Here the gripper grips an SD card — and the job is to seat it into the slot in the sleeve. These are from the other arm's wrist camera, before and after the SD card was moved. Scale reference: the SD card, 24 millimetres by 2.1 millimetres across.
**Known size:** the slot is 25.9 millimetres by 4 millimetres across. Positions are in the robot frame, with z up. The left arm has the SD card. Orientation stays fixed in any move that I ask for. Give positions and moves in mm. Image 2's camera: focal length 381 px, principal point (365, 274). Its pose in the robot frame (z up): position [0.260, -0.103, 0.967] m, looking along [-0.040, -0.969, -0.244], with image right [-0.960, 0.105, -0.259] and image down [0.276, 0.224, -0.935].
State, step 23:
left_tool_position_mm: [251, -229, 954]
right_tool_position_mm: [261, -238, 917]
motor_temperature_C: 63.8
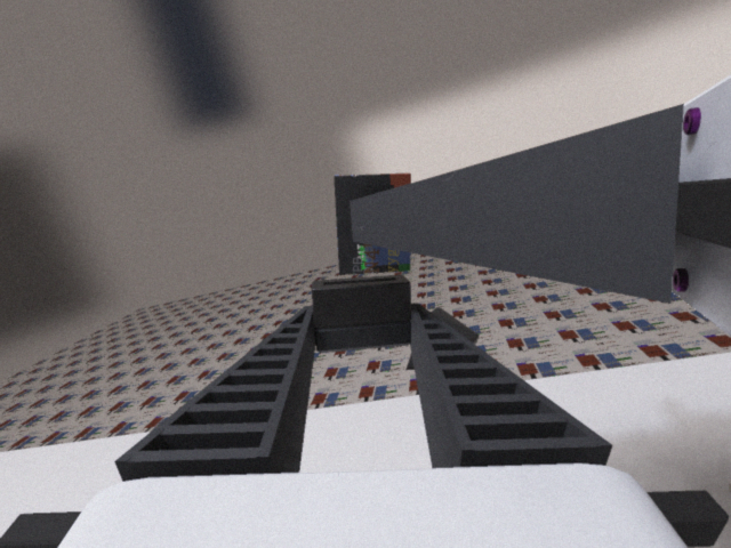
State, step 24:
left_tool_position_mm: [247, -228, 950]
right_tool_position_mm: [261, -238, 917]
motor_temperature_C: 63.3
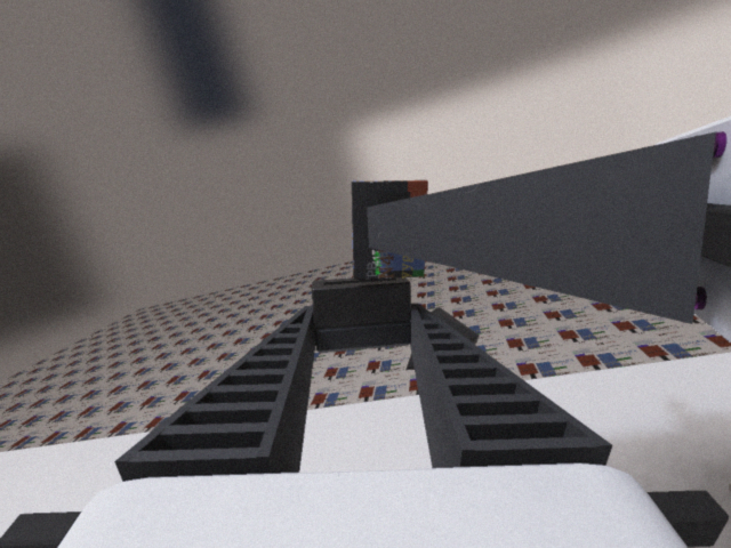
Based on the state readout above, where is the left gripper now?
[247, -228, 950]
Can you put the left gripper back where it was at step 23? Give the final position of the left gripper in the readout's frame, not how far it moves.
[251, -229, 954]
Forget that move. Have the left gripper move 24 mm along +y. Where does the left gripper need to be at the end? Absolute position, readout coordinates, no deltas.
[247, -204, 950]
